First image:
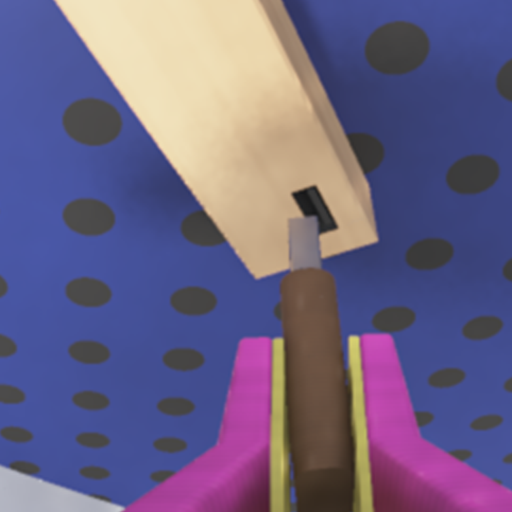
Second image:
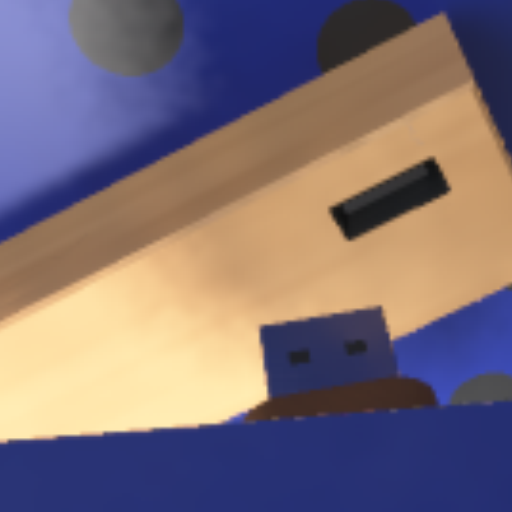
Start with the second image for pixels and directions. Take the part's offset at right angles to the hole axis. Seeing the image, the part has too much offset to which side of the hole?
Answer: The left

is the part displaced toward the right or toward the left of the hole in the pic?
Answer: toward the left

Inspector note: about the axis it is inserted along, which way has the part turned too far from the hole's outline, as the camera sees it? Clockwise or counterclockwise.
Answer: clockwise

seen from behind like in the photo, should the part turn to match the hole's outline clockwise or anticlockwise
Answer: anticlockwise

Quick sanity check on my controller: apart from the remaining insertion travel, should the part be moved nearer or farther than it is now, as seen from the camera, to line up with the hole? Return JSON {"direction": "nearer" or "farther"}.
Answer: {"direction": "nearer"}
